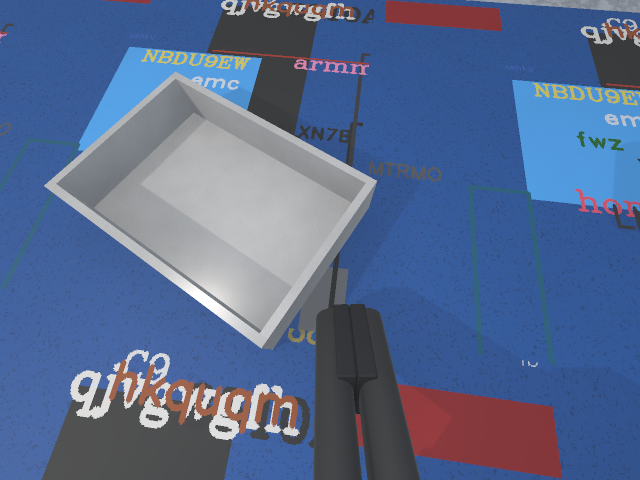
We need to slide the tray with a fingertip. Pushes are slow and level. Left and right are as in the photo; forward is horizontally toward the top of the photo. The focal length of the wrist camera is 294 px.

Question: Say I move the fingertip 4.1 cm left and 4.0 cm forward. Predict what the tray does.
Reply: It slides along with almost no turn.

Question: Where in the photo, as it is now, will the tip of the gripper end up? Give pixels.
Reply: (262, 238)
